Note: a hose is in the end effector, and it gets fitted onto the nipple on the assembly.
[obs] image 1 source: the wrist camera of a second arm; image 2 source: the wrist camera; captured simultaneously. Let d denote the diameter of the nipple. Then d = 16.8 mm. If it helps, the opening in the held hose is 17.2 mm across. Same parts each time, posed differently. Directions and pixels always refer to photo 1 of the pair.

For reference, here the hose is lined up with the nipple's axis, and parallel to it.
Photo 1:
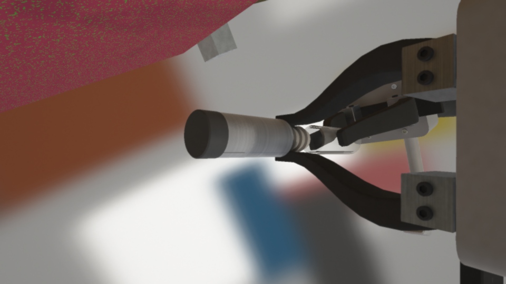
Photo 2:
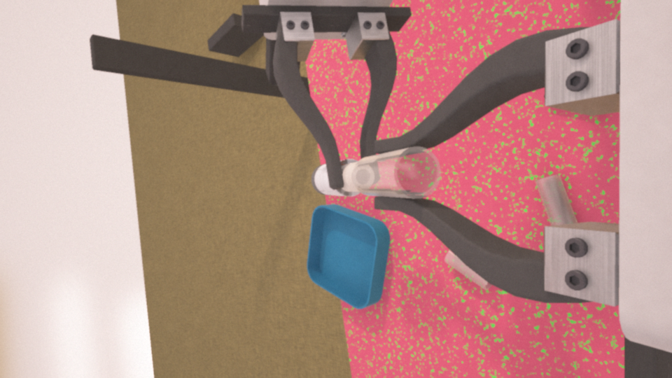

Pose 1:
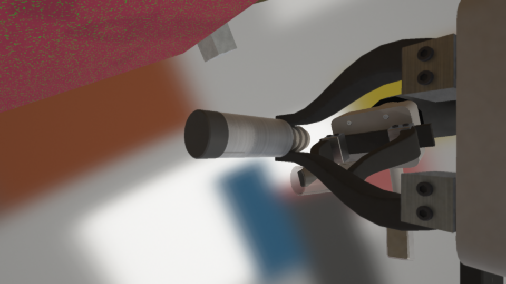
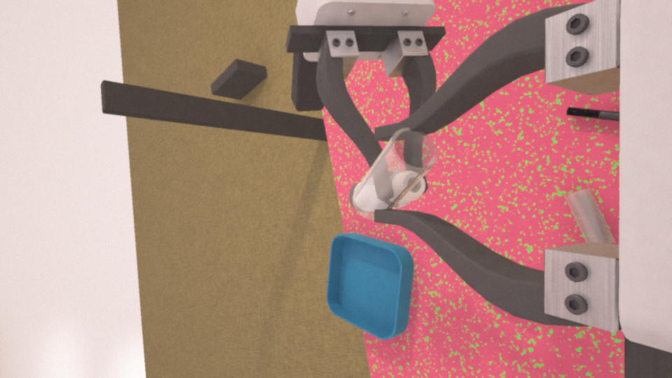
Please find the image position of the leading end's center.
[297, 180]
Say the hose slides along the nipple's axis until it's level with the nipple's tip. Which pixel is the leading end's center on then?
[293, 181]

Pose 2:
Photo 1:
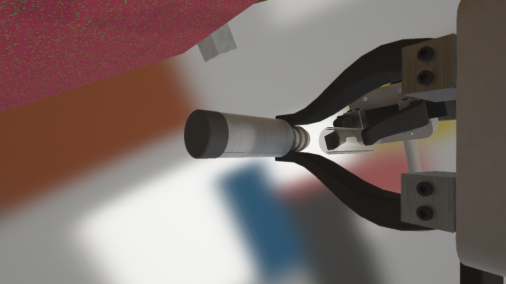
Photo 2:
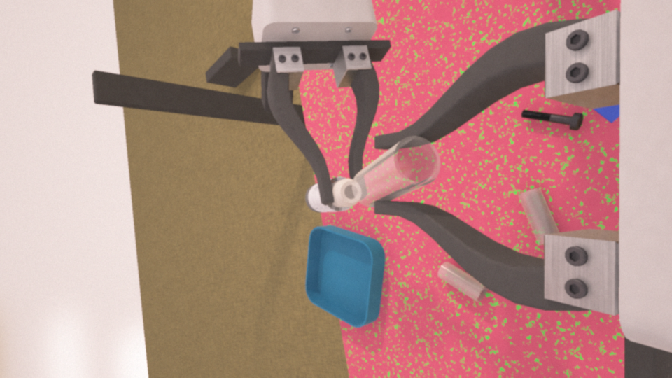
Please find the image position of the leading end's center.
[328, 140]
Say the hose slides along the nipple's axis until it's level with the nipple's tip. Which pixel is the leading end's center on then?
[302, 139]

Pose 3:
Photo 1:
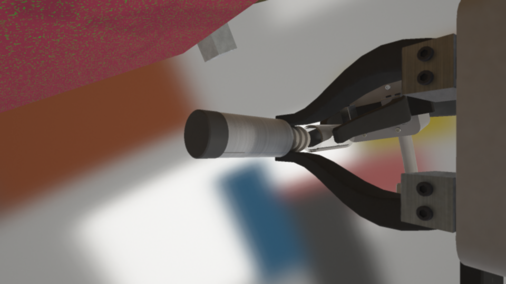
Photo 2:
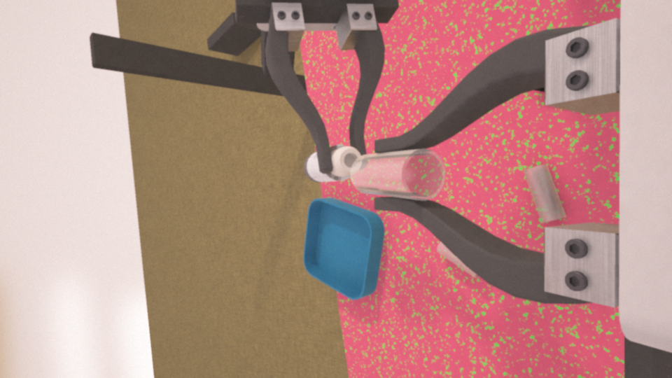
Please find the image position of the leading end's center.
[310, 138]
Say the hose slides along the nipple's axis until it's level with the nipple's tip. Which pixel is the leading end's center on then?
[291, 137]
